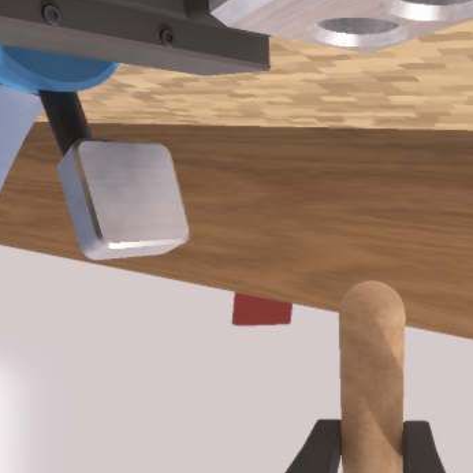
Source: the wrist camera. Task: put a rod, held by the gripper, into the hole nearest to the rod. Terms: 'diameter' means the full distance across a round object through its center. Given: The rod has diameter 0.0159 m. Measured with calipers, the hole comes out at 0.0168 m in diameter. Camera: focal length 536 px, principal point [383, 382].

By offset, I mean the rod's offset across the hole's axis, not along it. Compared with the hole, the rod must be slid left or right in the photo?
Left

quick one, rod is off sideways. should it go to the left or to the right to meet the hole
to the left

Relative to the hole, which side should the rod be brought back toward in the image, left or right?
Left

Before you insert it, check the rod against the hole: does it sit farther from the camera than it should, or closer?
Farther

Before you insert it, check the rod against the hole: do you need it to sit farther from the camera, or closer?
Closer
